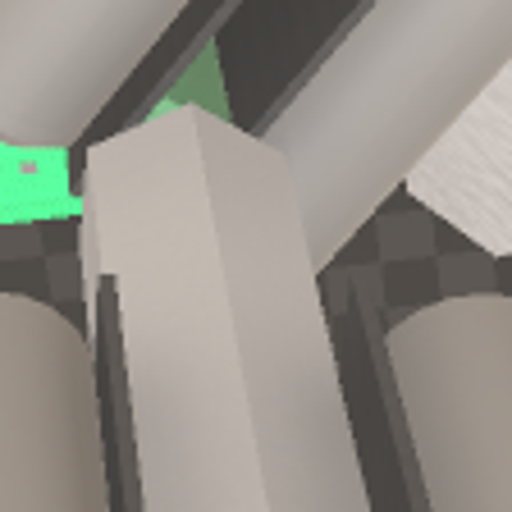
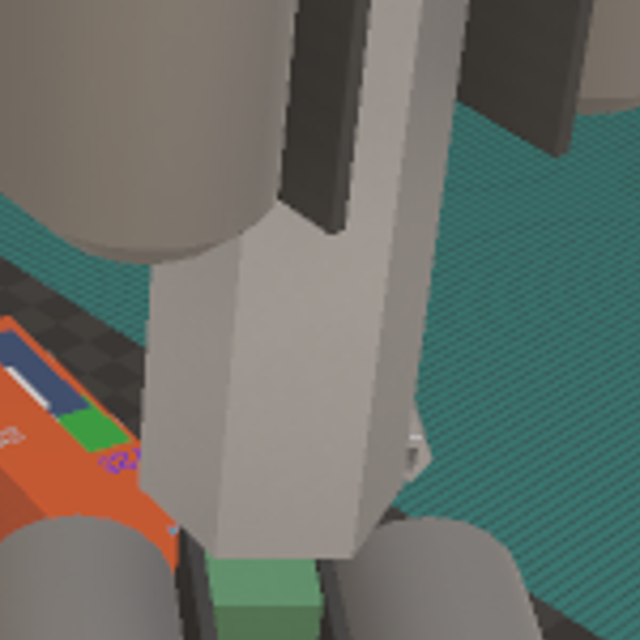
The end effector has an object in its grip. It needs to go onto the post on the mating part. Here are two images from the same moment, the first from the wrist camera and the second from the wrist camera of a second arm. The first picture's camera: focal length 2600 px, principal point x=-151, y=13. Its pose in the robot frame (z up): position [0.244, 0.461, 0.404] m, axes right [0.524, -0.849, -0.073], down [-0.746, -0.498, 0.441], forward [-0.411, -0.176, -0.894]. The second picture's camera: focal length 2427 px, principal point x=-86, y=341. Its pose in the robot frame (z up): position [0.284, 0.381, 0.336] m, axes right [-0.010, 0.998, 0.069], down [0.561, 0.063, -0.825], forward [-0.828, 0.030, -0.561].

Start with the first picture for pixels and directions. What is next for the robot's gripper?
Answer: It's lined up and straight, so guide it straight on.
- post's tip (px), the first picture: x=172, y=150
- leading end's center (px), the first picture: x=180, y=196
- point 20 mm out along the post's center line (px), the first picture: x=201, y=324
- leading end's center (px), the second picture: x=269, y=491
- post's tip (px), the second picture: x=261, y=571
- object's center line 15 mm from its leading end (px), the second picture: x=292, y=264
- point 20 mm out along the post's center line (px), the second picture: x=290, y=276
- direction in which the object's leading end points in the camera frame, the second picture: [0.00, 0.83, 0.55]
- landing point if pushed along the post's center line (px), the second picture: x=261, y=571
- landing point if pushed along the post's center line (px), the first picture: x=172, y=150
